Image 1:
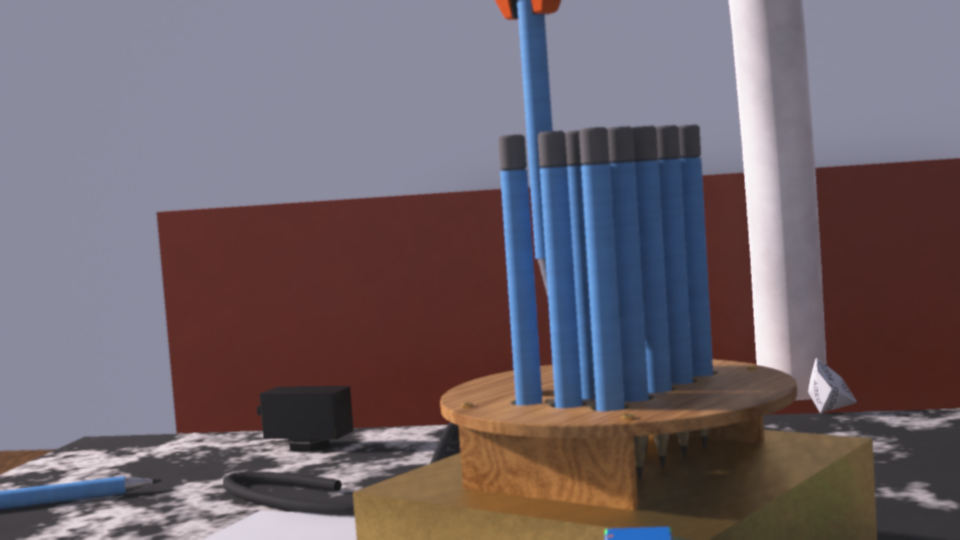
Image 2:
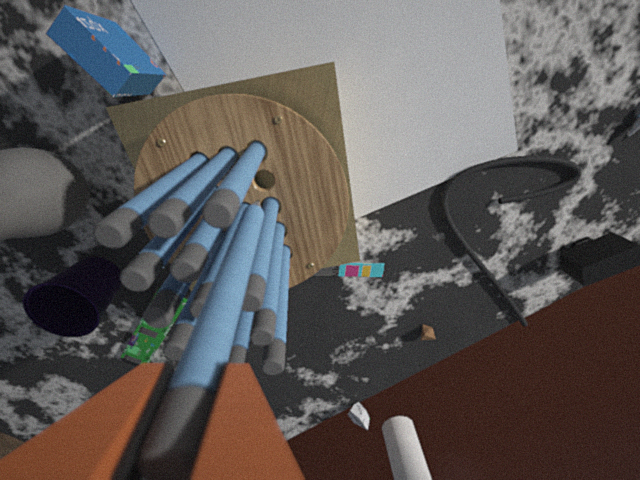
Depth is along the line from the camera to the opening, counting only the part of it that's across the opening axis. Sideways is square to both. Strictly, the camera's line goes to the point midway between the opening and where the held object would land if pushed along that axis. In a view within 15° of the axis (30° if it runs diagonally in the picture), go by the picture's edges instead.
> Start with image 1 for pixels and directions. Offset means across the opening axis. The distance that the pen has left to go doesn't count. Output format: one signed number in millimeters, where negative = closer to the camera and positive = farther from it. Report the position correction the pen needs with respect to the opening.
-1.3

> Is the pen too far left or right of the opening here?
right
